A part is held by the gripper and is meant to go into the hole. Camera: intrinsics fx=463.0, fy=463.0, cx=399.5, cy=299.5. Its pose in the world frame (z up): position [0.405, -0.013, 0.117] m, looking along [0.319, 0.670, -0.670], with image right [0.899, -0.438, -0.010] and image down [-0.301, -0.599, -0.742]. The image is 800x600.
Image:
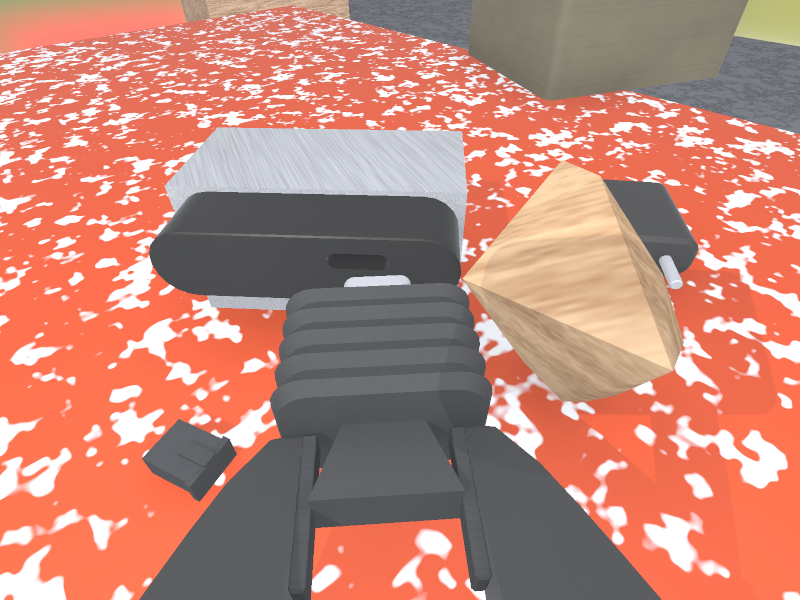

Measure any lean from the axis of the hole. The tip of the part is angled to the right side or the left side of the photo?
It is angled to the left side.
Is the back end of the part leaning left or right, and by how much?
Right, 7°
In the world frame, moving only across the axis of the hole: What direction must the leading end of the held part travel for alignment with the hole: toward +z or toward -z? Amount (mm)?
-z, 2.6 mm
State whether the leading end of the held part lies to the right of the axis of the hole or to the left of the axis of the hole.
Right
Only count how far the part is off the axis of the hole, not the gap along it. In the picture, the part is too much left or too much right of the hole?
Too much right
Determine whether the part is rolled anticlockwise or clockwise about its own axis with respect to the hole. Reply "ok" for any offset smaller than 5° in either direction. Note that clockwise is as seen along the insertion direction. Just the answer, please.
ok
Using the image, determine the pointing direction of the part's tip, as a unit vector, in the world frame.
[0.38, 0.93, 0.00]
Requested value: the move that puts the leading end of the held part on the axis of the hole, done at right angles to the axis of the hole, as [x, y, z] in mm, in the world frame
[-5.9, 3.3, -2.6]
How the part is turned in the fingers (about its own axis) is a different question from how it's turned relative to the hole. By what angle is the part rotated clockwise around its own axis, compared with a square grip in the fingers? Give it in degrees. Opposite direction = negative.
0
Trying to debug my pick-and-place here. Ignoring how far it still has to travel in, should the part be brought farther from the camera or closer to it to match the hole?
Farther
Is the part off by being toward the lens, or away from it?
Toward the lens, 3.9 mm.
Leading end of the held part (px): (377, 282)
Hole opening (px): (357, 262)
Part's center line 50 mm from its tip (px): (386, 474)
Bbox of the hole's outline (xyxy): [326, 253, 388, 270]
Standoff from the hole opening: 11.6 mm
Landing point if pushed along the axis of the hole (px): (381, 255)
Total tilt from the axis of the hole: 7°
